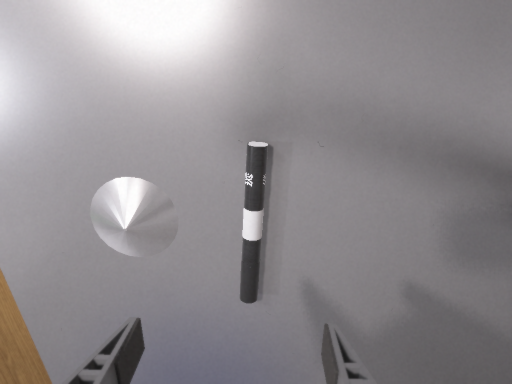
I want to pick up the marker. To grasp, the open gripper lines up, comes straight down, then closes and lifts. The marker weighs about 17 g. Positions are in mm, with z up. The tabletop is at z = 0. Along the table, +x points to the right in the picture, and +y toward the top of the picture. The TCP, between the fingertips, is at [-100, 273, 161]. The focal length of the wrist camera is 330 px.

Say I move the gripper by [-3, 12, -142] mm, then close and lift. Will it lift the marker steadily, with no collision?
No
